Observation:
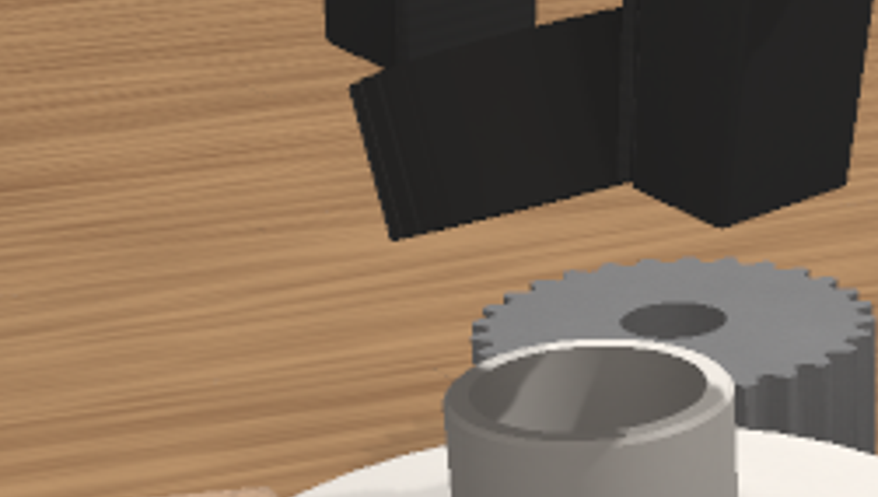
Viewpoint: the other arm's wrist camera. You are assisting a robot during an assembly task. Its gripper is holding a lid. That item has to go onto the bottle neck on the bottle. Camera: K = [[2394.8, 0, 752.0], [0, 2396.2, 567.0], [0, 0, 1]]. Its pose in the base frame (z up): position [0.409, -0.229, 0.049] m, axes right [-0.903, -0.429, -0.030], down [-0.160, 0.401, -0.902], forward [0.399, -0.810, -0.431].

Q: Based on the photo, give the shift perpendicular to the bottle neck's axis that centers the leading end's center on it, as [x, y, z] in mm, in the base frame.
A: [-0.7, -0.5, 0.0]
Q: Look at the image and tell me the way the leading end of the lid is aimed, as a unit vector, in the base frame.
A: [-0.31, 0.15, -0.94]
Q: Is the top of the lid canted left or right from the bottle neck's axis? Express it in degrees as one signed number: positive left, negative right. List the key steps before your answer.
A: Leading end at (564, 197)
10 mm back along its center line: (531, 68)
If it were straight, that would be at (556, 68)
The difference has a component of 25.6 px left
At about 13.26 px/mm, that's 25.6 / 13.26 = 1.9 mm
Its top leans asin(1.9 / 10) = 11° that way, so its leading end points right
Final answer: 11
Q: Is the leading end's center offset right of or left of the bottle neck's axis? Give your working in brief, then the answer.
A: Leading end at (564, 197), bottle neck at (588, 387)
Gap along the axis ≈ 15.7 mm
Pushed straight on, it lands at (577, 388)
Its miss has a component of 11.2 px left
Scale that way ≈ 12.58 px/mm
Offset = 11.2 / 12.58 = 0.9 mm
Final answer: Left
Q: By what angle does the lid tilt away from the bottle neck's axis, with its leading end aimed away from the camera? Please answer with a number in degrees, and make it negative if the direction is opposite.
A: -17
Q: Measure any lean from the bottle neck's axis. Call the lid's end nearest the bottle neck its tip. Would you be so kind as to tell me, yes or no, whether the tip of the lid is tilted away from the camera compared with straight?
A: No
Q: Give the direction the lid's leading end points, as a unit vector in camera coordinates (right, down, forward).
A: [0.25, 0.96, 0.15]
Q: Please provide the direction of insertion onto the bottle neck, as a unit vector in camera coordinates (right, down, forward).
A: [0.03, 0.90, 0.43]
